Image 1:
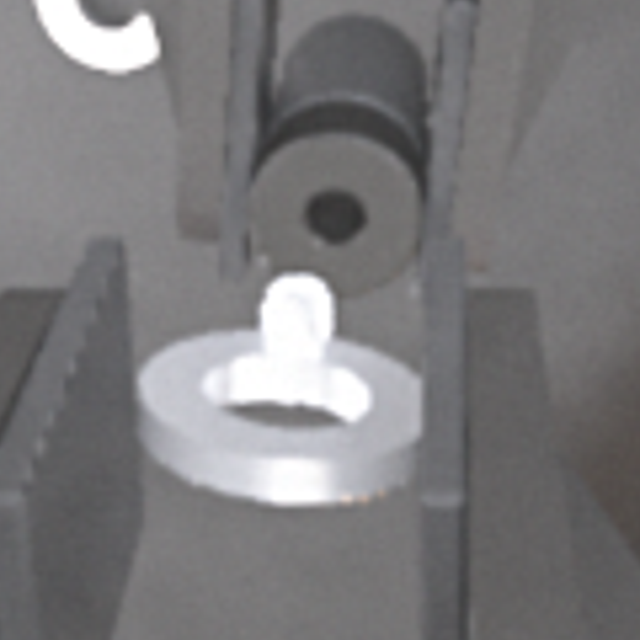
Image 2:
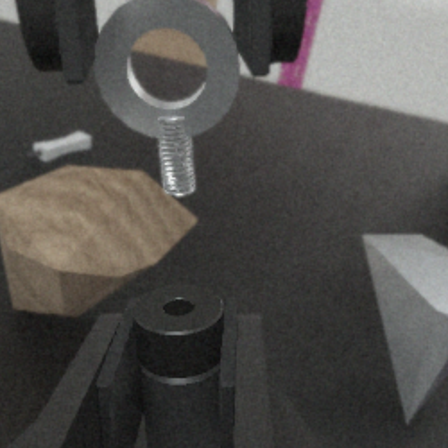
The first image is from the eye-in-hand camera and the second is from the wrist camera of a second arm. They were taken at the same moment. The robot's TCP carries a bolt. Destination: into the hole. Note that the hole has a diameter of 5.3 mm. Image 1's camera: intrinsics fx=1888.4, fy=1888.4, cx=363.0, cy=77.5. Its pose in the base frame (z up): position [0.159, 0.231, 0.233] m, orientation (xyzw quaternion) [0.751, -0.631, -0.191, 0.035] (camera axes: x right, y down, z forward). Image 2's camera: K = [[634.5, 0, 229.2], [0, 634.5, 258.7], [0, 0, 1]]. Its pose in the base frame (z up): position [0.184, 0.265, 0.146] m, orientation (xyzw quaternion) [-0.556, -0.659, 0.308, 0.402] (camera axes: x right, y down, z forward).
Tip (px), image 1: (298, 305)
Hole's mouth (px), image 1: (335, 218)
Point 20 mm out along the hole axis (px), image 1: (319, 321)
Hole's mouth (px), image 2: (178, 306)
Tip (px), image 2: (179, 189)
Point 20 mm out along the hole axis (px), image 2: (171, 200)
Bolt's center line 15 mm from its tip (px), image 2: (170, 92)
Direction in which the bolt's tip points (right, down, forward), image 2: [0.04, 0.84, 0.54]
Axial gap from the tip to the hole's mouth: 23 mm
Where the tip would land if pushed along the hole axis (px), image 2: (186, 315)
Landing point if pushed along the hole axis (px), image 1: (318, 189)

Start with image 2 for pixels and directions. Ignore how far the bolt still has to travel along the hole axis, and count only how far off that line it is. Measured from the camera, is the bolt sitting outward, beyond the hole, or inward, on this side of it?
Inward

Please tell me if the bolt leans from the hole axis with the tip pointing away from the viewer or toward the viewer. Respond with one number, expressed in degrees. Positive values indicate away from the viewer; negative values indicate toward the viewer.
3.5

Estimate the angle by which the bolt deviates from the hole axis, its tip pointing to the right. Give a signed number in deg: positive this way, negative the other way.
1.9

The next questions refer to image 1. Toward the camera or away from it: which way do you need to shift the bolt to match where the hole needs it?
Away

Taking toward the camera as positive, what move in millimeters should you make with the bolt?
-3 mm
